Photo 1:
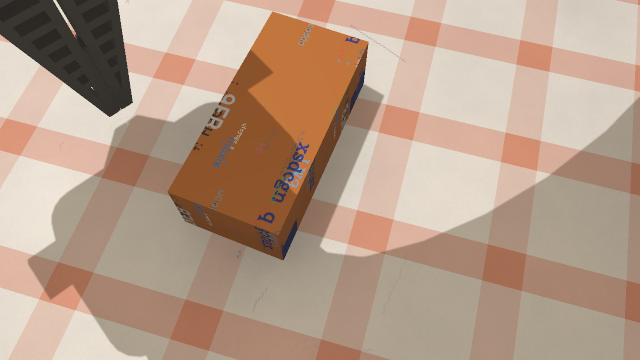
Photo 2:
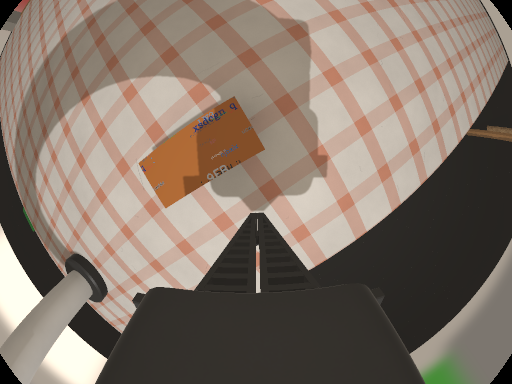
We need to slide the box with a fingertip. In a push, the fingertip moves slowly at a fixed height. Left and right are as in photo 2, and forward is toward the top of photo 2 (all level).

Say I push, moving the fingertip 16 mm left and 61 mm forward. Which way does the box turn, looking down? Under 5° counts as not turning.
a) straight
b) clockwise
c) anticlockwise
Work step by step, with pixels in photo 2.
The push goes from (257, 216) to (236, 142).
In photo 2, it goes mostly up.
The center of mass is at (200, 153).
The push's line passes right of the center of mass.
Pushing up, right of the center of mass, turns it counterclockwise.
Answer: c
